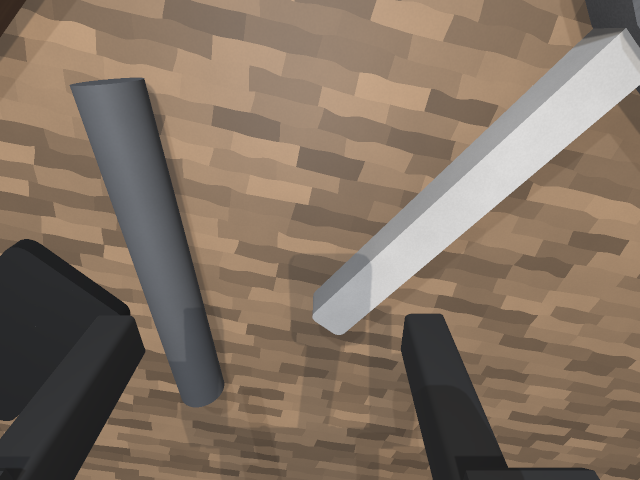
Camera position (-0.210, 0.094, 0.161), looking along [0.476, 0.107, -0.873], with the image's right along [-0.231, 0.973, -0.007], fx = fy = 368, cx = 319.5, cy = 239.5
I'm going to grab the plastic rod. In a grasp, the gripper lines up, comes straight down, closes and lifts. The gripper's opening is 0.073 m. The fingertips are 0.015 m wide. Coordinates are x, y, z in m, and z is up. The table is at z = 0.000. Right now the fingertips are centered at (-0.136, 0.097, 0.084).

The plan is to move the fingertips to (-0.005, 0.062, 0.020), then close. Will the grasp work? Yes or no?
No
